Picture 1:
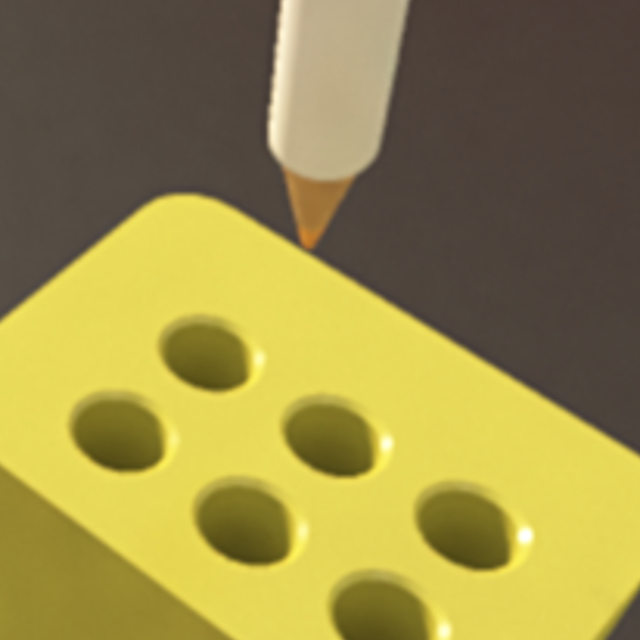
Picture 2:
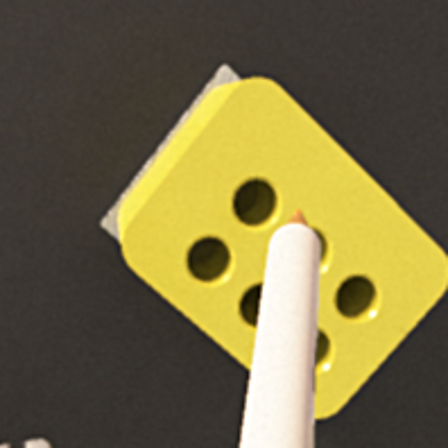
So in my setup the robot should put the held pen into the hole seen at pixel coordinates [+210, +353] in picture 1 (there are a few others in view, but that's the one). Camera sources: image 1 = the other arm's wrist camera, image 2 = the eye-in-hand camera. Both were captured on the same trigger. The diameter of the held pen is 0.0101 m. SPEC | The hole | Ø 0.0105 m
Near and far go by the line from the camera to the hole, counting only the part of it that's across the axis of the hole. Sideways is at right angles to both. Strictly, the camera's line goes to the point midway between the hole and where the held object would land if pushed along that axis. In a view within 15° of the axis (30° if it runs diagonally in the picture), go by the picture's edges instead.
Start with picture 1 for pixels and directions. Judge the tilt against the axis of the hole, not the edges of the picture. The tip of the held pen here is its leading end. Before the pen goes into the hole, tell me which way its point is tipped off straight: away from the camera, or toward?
Away
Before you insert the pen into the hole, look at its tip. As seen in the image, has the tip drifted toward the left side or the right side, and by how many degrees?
The right side, 6 degrees
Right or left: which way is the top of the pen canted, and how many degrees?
Left, 6 degrees
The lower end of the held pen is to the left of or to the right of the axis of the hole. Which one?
Right
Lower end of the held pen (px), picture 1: [308, 244]
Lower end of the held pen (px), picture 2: [298, 211]
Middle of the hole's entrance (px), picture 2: [256, 204]
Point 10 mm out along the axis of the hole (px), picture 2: [262, 207]
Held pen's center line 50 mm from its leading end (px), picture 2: [289, 312]
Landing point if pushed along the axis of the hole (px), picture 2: [284, 204]
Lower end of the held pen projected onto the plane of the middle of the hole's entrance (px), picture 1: [267, 357]
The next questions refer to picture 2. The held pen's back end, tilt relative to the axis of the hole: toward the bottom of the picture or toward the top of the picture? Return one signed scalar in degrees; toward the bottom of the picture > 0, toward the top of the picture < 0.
15
